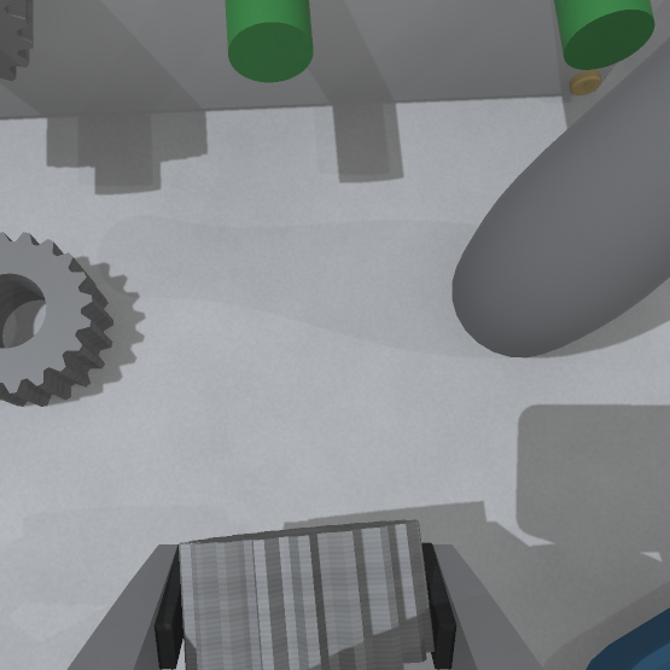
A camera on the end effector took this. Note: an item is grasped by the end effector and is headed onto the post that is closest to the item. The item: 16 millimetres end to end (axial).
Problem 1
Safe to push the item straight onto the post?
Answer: Not yet. Shift the item 0.7 mm to the right and 2.2 mm nearer to the camera. Then slide it straight on.
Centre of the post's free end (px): (270, 54)
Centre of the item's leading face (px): (299, 531)
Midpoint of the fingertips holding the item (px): (305, 561)
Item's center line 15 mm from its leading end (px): (309, 650)
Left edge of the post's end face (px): (228, 56)
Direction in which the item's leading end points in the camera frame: [-0.09, -0.98, 0.19]
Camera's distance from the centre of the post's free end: 10.7 cm
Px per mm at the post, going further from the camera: 4.7
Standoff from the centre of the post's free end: 70.3 mm
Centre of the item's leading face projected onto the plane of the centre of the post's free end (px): (266, 64)
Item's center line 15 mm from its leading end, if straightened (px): (307, 650)
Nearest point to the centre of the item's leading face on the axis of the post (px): (304, 531)
